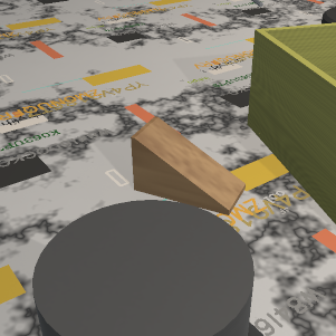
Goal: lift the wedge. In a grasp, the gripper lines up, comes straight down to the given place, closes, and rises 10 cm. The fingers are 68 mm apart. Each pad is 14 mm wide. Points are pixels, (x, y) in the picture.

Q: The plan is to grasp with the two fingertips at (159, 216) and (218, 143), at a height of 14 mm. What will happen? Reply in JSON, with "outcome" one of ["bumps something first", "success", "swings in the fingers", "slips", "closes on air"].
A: {"outcome": "success"}
